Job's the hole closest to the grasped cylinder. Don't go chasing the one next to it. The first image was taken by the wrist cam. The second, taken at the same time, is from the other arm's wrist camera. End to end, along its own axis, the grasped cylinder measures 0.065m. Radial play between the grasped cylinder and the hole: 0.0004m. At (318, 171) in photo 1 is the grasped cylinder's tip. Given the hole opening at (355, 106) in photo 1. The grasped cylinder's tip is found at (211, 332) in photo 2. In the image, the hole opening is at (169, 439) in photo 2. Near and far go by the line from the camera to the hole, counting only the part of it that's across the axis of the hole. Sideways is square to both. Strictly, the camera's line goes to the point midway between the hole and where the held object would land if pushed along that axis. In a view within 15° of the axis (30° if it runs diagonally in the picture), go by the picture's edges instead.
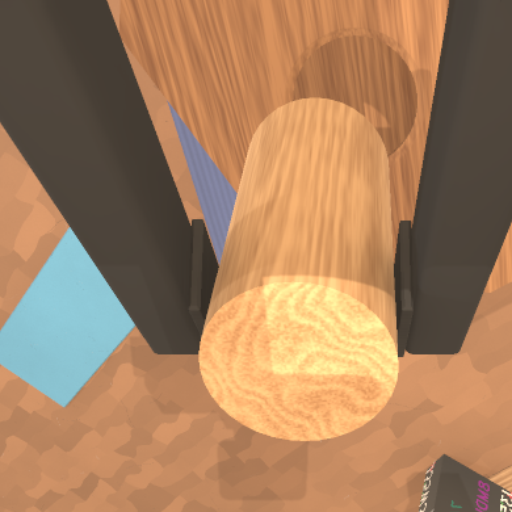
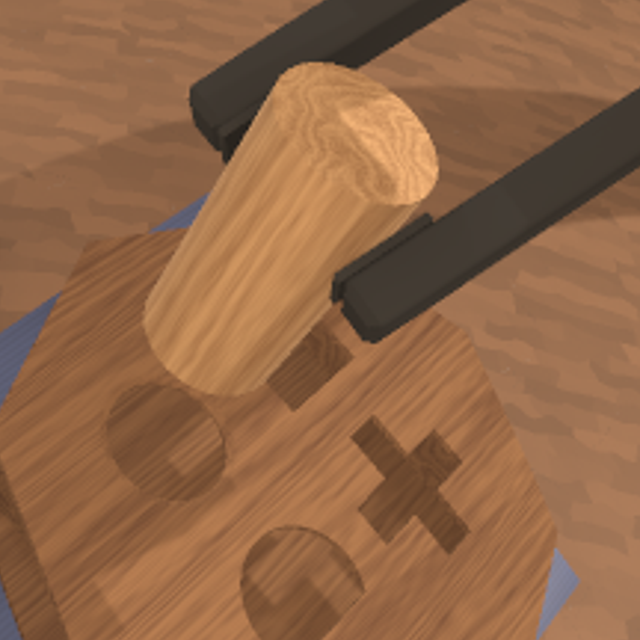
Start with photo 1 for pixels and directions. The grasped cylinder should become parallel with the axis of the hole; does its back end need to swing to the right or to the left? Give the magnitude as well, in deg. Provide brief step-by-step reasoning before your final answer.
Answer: Leading end at (318, 171)
50 mm back along its center line: (304, 309)
If it were straight, that would be at (312, 302)
The difference has a component of 7.3 px to the left
At about 6.24 px/mm, that's 7.3 / 6.24 = 1.2 mm
Its back end leans asin(1.2 / 50) = 1° that way, so its leading end points to the right
So: right, 1°
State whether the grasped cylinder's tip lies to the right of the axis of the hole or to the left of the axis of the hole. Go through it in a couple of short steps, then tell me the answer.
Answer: Leading end at (318, 171), hole at (355, 106)
Gap along the axis ≈ 37.0 mm
Pushed straight in, it lands at (321, 107)
Its miss has a component of 34.2 px to the left
Scale that way ≈ 4.16 px/mm
Offset = 34.2 / 4.16 = 8.2 mm
So: left
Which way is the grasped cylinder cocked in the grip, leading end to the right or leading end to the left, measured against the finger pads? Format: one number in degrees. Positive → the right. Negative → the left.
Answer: 1
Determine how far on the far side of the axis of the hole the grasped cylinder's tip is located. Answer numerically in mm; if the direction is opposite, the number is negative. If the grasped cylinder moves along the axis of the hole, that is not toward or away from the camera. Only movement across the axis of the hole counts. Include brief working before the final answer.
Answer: Photo 1: leading end at (318, 171), hole at (355, 106)
Photo 2: leading end at (211, 332), hole at (169, 439)
Let g be the gap along the axis, d the offset away from photo 1's camera, and s the offset to the right in photo 1
s ≈ -8.2 mm
In photo 1 it looks 11.9 mm out along the axis: 0.32 g + 0.94 d + 0.06 s = 11.9
In photo 2 it looks 22.4 mm out along the axis: 0.56 g - 0.79 d - 0.24 s = 22.4
Solving: g = 37.2 mm, d = 0.5 mm
So: 0.5
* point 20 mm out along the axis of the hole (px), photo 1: (356, 138)
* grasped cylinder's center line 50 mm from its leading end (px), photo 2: (317, 186)
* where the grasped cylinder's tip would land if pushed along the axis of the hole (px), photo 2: (148, 410)
